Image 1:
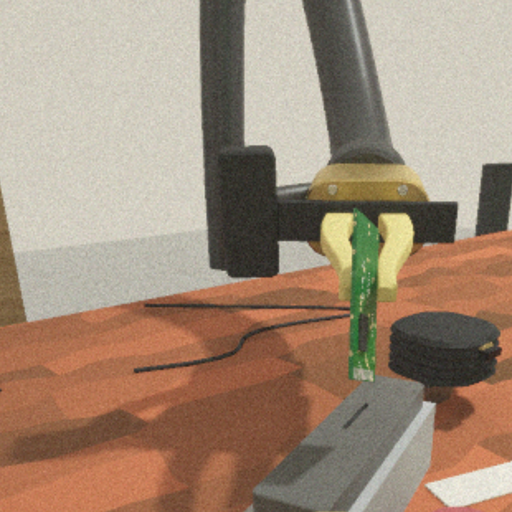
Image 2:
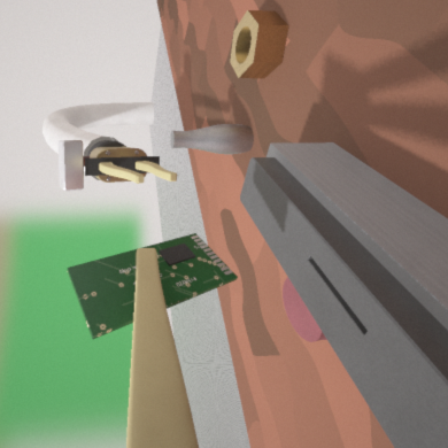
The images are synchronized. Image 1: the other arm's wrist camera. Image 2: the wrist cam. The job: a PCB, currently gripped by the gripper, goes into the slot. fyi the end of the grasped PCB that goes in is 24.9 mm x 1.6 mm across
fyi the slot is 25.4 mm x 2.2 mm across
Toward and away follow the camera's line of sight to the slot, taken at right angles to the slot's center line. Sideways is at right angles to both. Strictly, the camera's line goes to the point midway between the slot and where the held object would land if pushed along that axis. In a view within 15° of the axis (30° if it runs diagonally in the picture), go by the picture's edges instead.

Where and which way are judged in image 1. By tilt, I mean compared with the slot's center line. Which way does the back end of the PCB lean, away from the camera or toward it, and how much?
Away from the camera, 25 degrees.
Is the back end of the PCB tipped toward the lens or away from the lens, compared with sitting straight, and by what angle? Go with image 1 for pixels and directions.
Away from the lens, 25°
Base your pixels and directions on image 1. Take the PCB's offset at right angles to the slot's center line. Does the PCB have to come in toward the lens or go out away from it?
out
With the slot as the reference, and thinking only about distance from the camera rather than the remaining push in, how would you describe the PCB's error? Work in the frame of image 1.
Closer to the camera than the target
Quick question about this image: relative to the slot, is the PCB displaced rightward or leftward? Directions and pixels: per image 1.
It's displaced rightward.
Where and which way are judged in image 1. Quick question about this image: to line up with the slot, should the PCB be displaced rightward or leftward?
It should be displaced leftward.
